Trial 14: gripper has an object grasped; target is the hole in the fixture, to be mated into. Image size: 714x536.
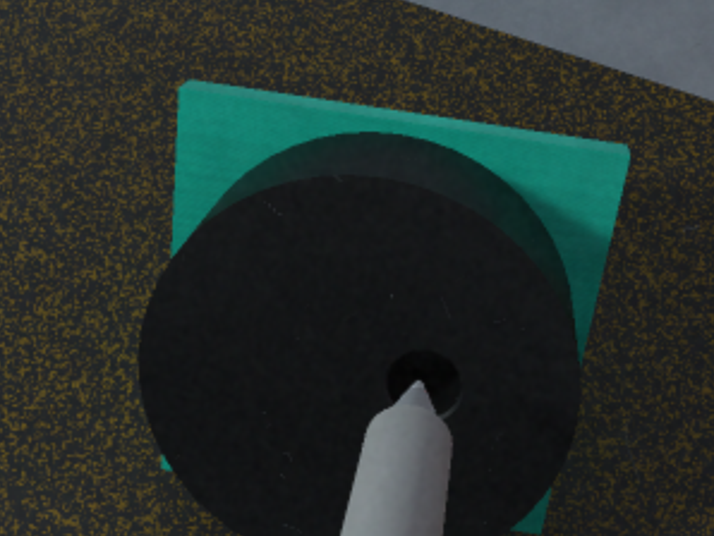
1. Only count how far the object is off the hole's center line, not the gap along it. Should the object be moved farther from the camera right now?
Yes
